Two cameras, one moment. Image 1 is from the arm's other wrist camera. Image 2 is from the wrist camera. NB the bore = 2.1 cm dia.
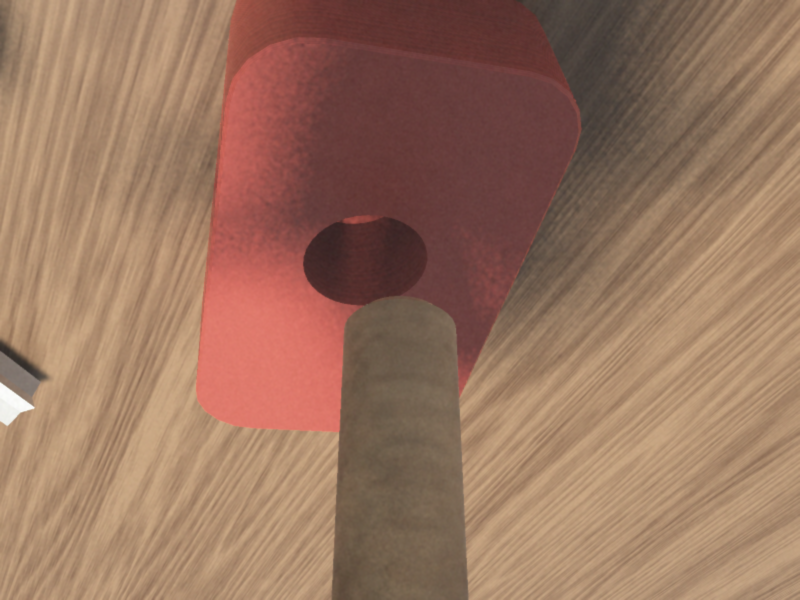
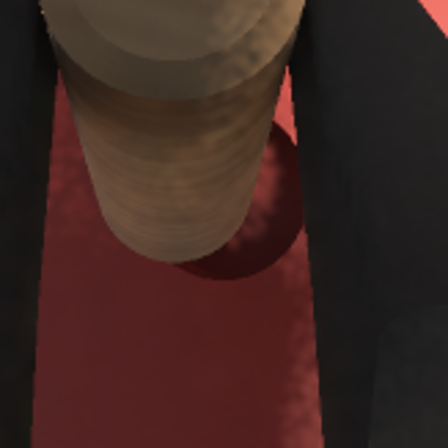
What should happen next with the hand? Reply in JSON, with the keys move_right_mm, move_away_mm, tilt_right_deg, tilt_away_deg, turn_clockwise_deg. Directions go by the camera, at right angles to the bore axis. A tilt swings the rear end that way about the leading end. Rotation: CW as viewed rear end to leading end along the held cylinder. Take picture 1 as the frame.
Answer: {"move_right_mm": -4.3, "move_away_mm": -0.5, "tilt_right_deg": 7, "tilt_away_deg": -7, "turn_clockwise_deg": 0}
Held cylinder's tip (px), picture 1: (400, 321)
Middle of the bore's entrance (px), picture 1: (365, 262)
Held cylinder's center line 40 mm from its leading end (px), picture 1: (400, 576)
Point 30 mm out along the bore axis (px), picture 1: (382, 407)
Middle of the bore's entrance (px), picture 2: (222, 190)
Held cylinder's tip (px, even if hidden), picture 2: (174, 184)
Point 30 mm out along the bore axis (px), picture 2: (199, 178)
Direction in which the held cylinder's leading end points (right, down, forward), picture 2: [0.00, 0.39, 0.92]
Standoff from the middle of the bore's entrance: 13.5 mm
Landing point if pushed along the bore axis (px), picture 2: (186, 189)
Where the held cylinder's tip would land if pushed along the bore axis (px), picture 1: (391, 261)

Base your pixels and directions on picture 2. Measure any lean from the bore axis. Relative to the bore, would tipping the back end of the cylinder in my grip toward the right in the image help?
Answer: No

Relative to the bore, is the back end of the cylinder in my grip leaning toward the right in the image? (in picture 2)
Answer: Yes
